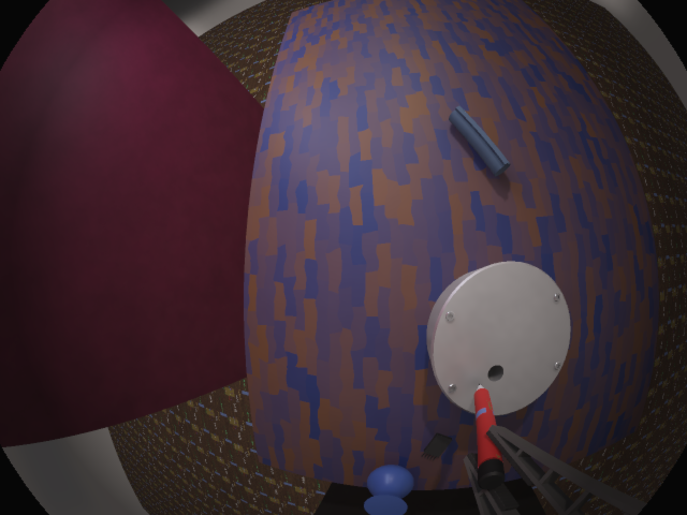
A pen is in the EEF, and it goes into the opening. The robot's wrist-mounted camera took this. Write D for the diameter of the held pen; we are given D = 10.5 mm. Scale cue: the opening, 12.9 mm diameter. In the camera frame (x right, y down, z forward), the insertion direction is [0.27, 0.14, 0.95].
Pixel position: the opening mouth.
(495, 373)
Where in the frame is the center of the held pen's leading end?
(479, 384)
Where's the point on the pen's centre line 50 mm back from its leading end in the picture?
(485, 418)
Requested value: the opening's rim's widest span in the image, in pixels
18 px
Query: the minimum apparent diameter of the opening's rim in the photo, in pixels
14 px
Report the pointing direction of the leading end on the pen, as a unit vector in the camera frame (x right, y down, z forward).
[0.44, 0.10, 0.89]
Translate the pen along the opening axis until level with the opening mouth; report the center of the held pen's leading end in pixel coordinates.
(479, 384)
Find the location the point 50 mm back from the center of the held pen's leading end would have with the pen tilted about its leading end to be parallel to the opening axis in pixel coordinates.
(500, 414)
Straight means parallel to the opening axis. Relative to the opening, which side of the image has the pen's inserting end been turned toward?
Right
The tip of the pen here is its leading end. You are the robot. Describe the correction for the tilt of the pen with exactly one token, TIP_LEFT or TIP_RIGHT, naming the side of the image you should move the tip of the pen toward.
TIP_LEFT
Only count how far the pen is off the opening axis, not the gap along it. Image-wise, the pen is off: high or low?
Low
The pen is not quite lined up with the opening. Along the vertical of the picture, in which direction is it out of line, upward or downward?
Downward
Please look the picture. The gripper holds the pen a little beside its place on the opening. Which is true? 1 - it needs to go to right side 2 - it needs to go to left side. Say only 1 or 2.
1
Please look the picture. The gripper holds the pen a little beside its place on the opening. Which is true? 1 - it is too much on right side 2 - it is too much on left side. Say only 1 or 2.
2
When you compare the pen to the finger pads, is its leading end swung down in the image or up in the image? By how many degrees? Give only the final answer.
up, 6°
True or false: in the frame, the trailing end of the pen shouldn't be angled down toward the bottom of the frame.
True
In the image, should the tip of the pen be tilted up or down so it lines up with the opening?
down
